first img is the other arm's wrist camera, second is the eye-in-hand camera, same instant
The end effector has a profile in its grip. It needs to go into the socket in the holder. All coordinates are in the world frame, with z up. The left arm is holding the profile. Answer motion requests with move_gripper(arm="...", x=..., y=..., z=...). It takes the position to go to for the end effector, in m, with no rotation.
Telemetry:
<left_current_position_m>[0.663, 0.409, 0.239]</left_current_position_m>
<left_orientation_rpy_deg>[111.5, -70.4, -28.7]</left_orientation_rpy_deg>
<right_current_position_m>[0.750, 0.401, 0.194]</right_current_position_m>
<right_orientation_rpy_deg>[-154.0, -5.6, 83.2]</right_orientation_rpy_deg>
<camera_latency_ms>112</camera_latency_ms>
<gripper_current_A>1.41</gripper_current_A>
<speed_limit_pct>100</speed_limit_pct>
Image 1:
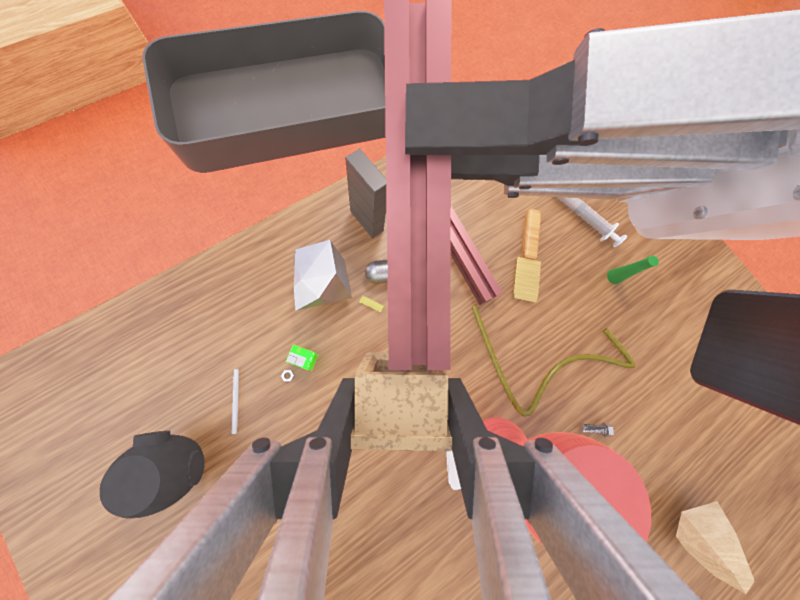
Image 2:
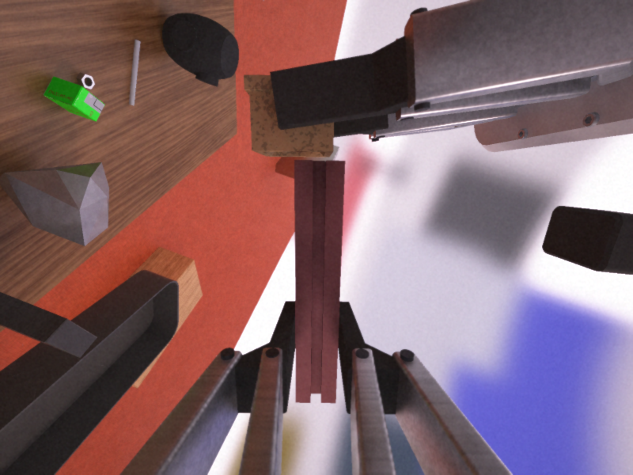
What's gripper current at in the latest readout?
1.41 A
